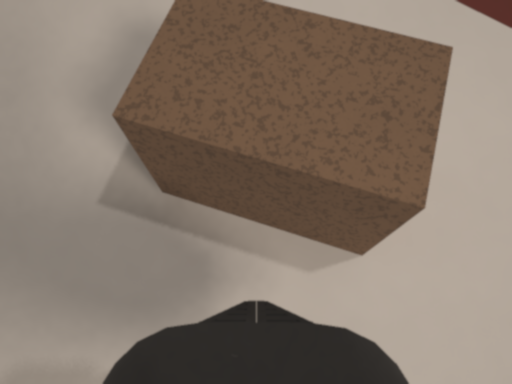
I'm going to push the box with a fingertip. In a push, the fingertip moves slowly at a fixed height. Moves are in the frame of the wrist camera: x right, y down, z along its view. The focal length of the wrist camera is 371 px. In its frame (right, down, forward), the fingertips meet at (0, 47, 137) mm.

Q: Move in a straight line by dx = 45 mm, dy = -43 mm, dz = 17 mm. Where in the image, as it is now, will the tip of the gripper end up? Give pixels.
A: (365, 201)

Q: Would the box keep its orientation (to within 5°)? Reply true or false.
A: false

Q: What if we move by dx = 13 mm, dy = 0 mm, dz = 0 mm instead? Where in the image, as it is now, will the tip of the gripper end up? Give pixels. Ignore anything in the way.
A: (291, 319)

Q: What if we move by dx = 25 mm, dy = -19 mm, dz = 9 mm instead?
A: (319, 264)

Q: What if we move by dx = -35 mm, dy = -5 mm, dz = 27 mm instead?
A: (177, 287)

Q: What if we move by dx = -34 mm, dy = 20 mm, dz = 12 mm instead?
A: (172, 358)

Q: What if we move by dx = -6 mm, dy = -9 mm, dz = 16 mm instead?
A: (241, 284)
